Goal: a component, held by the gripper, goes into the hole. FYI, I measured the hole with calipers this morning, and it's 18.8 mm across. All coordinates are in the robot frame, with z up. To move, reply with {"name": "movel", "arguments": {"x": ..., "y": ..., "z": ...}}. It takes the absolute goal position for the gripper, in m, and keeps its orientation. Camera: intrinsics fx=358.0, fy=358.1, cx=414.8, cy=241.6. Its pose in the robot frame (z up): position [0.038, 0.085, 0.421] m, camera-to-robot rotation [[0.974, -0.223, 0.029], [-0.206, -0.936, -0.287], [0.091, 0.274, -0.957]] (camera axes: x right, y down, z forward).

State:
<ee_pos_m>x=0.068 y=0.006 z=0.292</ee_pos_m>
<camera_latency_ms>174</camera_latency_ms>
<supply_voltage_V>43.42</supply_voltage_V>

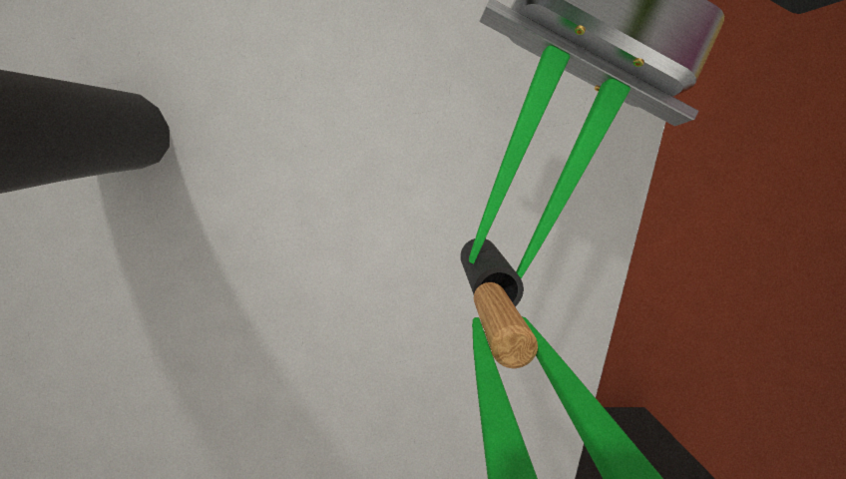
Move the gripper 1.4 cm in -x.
{"name": "movel", "arguments": {"x": 0.054, "y": 0.006, "z": 0.292}}
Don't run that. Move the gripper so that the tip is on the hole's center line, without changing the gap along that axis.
{"name": "movel", "arguments": {"x": 0.073, "y": 0.007, "z": 0.292}}
